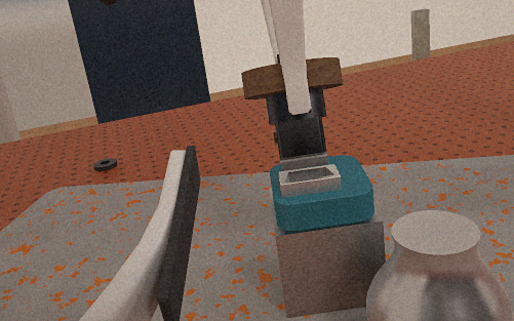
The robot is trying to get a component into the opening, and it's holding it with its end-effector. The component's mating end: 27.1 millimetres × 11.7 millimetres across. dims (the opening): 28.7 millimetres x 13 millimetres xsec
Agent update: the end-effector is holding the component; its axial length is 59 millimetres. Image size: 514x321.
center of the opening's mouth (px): (308, 173)
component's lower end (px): (304, 167)
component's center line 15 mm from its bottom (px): (301, 141)
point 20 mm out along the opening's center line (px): (305, 141)
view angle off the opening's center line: 66°
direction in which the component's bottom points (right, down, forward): [0.14, 0.99, -0.03]
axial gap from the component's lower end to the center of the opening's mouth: 0.39 cm
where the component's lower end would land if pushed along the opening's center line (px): (305, 173)
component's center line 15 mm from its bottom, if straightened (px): (302, 143)
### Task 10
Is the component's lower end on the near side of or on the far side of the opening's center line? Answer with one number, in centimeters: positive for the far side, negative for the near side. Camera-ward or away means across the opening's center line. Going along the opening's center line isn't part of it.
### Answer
+0.13
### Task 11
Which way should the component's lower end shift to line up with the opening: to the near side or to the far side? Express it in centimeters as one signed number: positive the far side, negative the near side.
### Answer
-0.13
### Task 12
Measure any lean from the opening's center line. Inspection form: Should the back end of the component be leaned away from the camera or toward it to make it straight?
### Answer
The back end should be leaned 20° toward the camera.
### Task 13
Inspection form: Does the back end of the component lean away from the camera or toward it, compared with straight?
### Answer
The back end leans 20° away from the camera.
